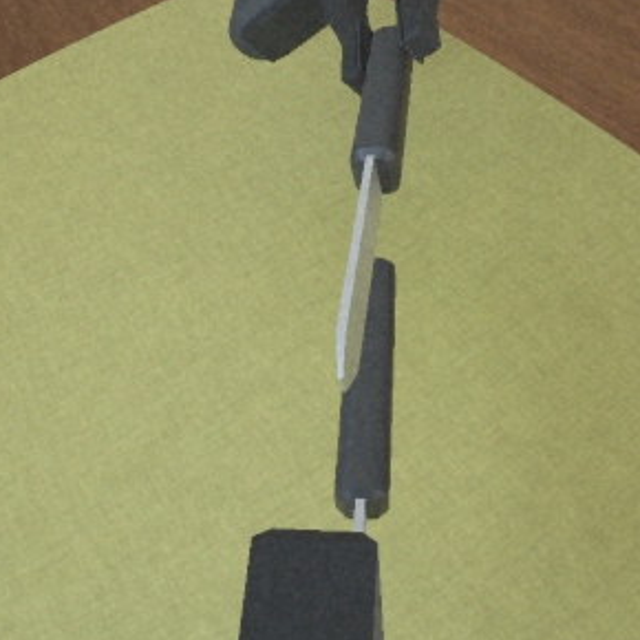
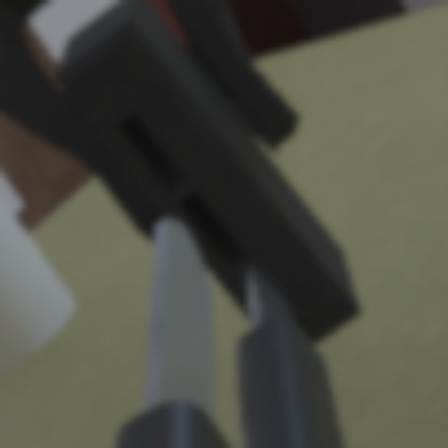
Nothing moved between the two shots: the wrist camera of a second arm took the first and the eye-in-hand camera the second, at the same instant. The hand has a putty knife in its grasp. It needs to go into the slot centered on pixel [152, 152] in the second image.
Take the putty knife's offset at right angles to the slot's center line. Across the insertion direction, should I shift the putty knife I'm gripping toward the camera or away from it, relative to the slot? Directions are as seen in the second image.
I should shift it toward the camera.
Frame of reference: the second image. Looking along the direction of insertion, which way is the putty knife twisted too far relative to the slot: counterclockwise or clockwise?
clockwise
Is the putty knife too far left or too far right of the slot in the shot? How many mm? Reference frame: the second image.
Right, 6.0 mm
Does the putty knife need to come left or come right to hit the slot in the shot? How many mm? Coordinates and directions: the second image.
Left, 6.0 mm
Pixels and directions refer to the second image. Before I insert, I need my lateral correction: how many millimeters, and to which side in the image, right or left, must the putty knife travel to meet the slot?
6.0 mm, left
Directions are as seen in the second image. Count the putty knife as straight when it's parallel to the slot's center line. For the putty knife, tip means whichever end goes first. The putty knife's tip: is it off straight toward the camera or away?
Toward, by 5.5°.
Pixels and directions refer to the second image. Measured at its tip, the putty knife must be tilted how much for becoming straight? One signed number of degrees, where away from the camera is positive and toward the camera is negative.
+5.5°
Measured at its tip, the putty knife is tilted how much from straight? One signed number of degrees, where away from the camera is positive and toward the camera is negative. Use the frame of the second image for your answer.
-5.5°
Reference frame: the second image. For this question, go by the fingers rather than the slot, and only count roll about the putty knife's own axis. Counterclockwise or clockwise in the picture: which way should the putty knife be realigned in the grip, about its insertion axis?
clockwise
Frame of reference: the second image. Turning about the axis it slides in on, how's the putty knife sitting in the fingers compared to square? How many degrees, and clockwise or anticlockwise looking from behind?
30.3 degrees anticlockwise
